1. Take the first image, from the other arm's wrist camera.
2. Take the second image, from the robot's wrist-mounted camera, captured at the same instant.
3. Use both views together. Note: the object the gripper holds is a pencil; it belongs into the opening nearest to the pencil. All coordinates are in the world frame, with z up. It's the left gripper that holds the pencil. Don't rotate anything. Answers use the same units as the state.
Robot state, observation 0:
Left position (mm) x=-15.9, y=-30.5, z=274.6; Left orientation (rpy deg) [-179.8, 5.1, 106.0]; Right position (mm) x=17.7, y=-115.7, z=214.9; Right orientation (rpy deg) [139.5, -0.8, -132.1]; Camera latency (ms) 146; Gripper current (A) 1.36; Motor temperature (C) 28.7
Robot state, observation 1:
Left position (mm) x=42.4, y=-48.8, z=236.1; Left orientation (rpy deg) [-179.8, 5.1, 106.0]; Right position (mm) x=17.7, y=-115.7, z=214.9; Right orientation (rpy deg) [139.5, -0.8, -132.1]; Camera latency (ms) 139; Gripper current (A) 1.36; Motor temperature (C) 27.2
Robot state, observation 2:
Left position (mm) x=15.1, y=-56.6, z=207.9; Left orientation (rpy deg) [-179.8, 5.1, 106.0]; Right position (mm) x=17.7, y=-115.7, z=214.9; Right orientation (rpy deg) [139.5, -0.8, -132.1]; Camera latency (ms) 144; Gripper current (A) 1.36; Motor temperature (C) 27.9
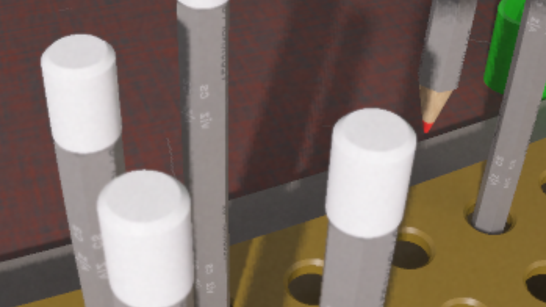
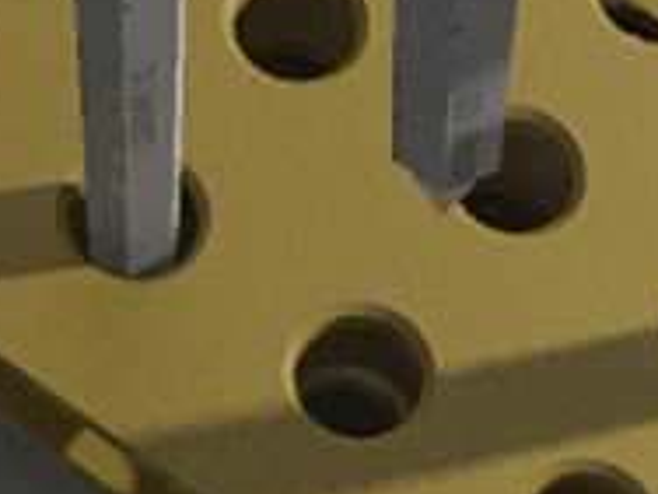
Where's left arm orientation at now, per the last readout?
[-179.8, 5.1, 106.0]

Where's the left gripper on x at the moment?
15.1 mm

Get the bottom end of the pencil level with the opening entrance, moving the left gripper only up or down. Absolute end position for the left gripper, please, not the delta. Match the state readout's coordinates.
x=15.1, y=-56.6, z=163.3
